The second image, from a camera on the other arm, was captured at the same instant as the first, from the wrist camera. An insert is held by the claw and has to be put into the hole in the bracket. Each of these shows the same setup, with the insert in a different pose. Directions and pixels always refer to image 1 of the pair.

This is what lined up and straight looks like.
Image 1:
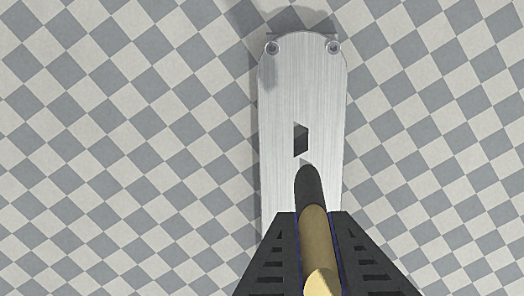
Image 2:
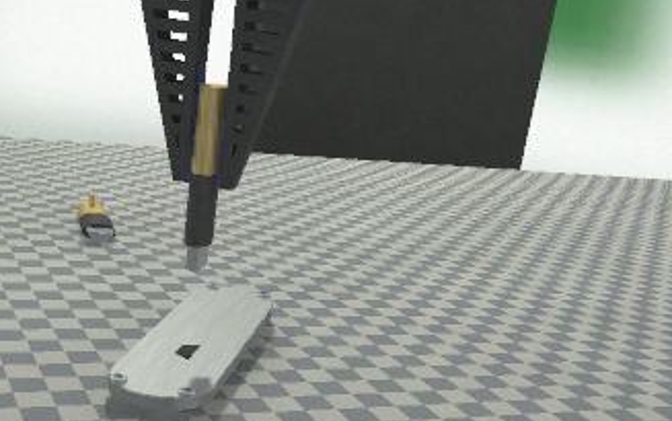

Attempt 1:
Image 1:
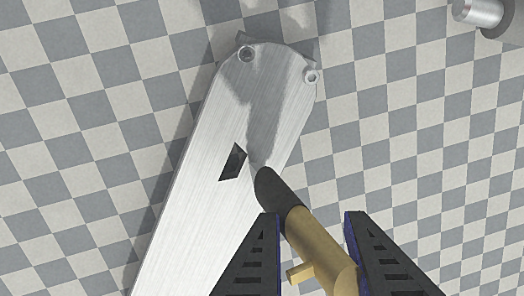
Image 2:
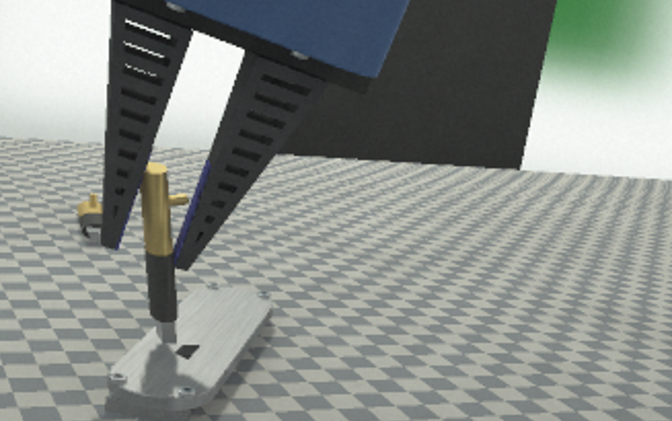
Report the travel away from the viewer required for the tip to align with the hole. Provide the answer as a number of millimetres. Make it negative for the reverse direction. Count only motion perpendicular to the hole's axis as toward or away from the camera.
-5
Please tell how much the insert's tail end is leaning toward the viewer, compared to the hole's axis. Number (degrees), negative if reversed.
+1
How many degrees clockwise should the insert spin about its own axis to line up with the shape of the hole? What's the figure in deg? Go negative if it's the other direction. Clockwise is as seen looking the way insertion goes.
+33
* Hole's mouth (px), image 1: [234, 164]
